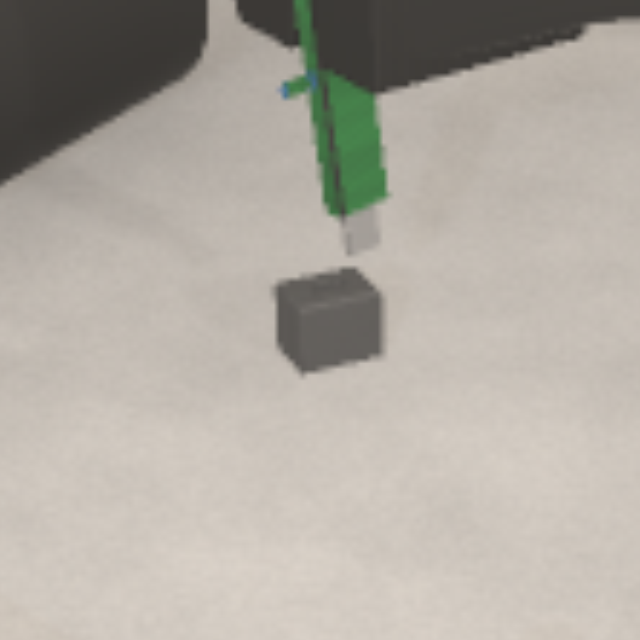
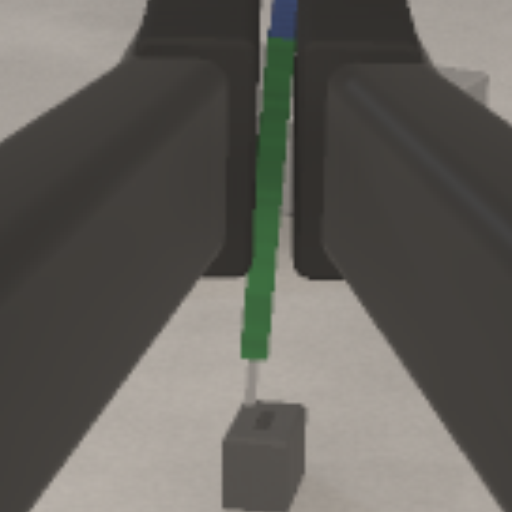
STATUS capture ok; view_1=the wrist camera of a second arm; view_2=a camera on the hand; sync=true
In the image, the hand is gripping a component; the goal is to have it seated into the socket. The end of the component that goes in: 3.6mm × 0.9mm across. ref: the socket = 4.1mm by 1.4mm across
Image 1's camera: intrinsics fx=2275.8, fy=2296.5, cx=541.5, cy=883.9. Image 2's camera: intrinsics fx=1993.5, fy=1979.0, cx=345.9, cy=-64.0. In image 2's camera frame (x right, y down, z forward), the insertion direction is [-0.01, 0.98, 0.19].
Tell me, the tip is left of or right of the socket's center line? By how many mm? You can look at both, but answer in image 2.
1.3 mm left
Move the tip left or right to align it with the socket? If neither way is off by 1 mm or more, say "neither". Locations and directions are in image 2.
Right
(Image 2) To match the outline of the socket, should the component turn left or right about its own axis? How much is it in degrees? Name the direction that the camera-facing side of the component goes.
Unclear from this view: probably between 27° left and 15° right. I'd look again from closer, or from another side.
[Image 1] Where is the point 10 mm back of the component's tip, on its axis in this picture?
(349, 148)
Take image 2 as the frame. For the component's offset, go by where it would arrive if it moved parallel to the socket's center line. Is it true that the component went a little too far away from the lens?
No
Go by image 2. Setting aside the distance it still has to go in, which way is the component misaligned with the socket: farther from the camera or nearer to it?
Nearer
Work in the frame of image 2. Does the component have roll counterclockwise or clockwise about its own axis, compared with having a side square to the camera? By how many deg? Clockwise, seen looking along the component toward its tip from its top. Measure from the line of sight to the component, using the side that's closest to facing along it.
Can't tell exactly from this view: probably between 5° clockwise and 38° counterclockwise. A closer look or another angle would help.
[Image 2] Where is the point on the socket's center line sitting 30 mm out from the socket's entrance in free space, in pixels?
(266, 99)
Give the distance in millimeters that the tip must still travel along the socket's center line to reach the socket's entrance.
3.3 mm
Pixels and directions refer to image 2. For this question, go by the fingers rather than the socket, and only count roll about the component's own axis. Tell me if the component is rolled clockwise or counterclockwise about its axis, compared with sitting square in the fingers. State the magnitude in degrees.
Can't tell exactly from this view: probably between 6° clockwise and 36° counterclockwise. I'd look again from closer, or from another side.
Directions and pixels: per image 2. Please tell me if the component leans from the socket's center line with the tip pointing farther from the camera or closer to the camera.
Closer
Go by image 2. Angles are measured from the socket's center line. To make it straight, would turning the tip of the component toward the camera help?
No
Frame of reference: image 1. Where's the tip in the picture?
(363, 249)
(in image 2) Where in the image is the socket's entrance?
(264, 419)
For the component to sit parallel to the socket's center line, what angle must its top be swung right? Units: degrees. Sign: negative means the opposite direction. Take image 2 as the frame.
-5
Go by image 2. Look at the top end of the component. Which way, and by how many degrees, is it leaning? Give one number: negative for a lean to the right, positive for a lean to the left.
-5°
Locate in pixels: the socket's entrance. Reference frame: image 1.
(328, 286)
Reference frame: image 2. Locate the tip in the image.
(249, 399)
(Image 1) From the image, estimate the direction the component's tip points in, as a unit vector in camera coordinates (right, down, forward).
[0.08, 0.73, 0.68]
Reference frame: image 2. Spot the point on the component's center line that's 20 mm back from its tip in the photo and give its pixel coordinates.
(269, 178)
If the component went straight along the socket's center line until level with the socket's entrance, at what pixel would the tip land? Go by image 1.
(363, 282)
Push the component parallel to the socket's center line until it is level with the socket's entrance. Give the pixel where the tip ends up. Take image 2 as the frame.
(249, 434)
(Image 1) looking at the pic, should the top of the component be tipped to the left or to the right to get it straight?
right
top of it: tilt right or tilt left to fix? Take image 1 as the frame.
right
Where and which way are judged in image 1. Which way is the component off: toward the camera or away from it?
Away from the camera, 0.8 mm.
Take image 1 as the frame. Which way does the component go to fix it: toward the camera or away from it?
Toward the camera, 0.8 mm.
